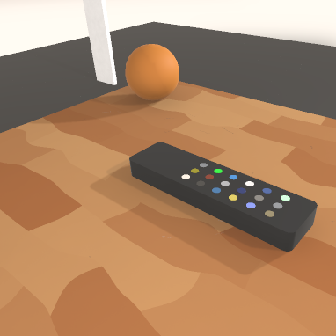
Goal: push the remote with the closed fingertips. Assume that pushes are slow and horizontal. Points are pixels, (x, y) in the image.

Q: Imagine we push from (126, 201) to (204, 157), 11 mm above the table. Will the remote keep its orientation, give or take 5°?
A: No
